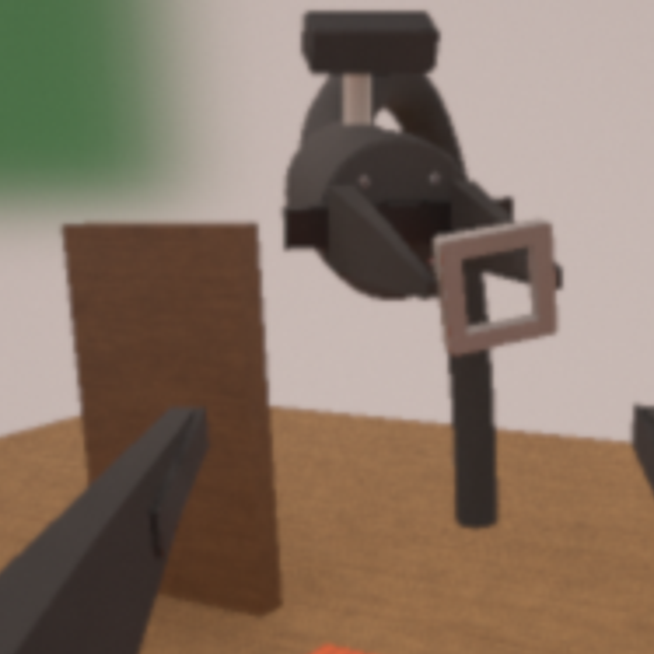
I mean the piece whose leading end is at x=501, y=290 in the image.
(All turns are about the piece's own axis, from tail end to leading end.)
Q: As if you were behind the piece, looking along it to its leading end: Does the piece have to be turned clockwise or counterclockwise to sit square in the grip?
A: counterclockwise
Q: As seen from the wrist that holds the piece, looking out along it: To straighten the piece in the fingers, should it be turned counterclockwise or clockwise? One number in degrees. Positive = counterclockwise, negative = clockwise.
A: 7
